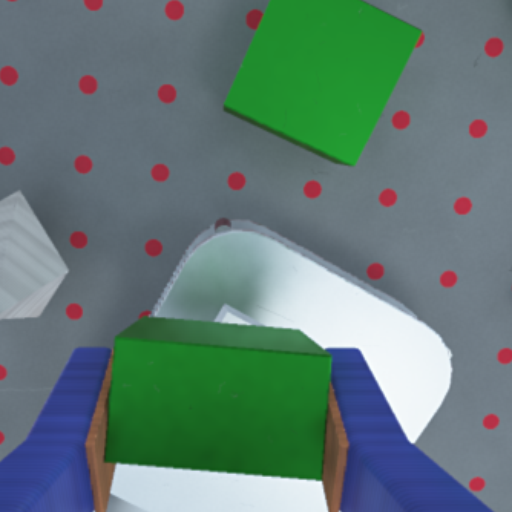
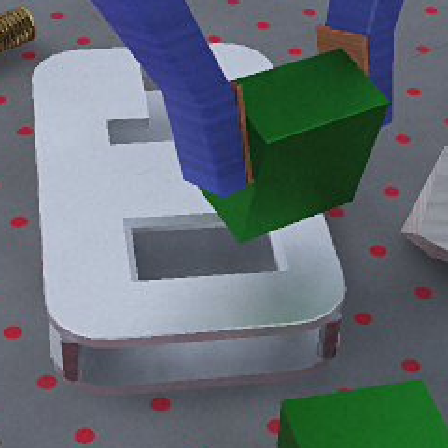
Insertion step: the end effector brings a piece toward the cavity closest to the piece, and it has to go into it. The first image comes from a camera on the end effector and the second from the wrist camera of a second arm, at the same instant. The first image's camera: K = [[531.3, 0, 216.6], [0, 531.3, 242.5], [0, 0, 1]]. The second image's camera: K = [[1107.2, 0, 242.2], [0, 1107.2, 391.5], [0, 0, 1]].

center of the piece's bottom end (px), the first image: (217,367)
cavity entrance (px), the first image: (268,383)
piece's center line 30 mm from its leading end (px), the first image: (218,402)
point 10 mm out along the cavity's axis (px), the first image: (272,402)
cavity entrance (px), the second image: (204,243)
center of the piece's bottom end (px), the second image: (275,195)
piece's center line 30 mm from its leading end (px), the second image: (302,104)
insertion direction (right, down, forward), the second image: [-0.04, 0.69, 0.73]
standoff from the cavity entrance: 0.017 m
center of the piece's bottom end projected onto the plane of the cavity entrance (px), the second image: (271,248)
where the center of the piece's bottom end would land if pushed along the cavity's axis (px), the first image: (217,338)

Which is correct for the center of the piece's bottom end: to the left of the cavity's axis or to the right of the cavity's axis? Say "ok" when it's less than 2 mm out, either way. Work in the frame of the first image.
left

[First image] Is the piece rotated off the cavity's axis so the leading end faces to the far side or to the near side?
far side

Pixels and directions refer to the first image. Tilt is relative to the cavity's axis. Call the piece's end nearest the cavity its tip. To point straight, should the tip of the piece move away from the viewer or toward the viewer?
toward

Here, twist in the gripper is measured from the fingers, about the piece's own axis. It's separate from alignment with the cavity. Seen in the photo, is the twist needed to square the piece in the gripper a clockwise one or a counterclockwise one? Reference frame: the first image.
It's a counterclockwise twist.

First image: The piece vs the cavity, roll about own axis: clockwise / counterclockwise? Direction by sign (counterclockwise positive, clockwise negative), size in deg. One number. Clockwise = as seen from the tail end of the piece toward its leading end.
25

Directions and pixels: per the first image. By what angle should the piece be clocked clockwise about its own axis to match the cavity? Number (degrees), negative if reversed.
25

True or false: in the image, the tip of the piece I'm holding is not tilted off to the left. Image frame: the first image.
False

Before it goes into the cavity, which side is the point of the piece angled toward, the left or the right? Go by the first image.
It's angled toward the left.

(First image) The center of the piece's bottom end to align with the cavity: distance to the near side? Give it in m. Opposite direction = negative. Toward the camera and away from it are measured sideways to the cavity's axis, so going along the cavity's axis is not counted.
-0.013

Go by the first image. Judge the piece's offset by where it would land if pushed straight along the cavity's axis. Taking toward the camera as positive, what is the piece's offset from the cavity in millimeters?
13 mm

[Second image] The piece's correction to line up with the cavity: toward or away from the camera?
Away
